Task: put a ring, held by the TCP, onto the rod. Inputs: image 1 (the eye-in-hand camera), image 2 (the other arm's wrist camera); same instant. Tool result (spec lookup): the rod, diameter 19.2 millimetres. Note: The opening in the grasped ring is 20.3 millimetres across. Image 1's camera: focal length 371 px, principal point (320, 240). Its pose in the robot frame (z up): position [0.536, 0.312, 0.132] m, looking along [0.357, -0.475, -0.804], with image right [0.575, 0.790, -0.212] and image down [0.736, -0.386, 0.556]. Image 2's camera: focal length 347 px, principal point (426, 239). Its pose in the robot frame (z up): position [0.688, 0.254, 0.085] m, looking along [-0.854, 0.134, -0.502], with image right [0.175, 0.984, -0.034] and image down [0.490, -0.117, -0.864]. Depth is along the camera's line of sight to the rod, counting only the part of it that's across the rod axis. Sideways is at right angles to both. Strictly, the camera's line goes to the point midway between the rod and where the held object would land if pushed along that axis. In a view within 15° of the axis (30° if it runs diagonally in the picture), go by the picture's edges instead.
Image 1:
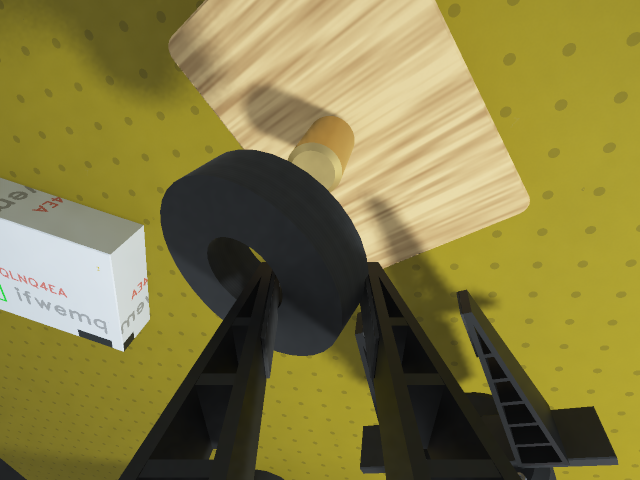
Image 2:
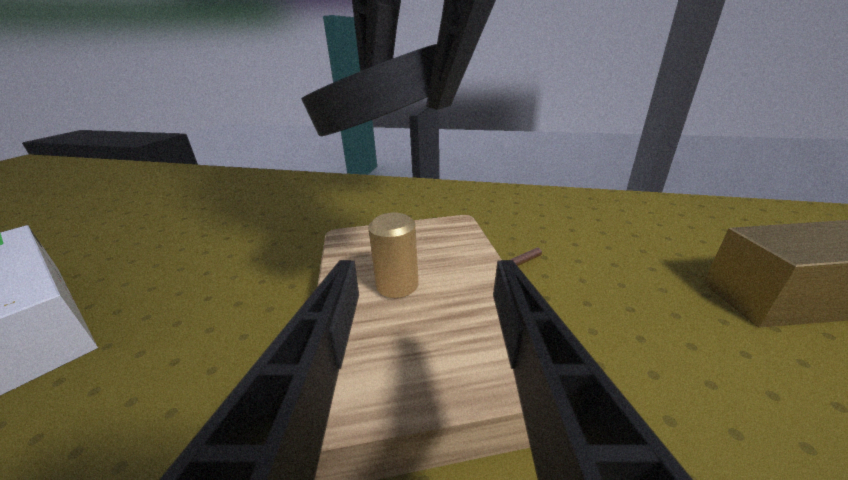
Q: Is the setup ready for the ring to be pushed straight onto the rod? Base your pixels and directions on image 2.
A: Not yet. Swing the ring's rear end 17 deg right and 6 deg towards the camera, pivoting on its leading end. Shift the ring 1 mm left. Then slide it straight on.
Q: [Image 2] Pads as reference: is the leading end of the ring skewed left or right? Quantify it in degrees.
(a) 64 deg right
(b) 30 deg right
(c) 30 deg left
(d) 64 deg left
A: b
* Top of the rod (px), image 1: (312, 172)
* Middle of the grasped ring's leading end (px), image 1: (276, 244)
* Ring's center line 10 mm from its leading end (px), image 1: (250, 269)
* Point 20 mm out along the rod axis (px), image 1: (296, 201)
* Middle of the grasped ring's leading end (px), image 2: (384, 109)
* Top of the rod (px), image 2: (391, 220)
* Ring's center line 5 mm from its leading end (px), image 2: (378, 95)
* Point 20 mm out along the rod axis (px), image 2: (387, 173)
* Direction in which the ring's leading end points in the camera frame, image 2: [0.34, 0.85, 0.41]
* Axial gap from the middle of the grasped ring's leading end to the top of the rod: 43 mm
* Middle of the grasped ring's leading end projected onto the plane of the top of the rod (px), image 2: (394, 220)
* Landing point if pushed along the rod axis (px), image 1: (315, 171)
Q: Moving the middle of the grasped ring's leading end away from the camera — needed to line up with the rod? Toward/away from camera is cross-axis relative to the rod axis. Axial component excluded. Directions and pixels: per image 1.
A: Yes
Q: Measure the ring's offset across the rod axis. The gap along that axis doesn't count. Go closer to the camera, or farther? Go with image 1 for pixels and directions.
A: Farther.
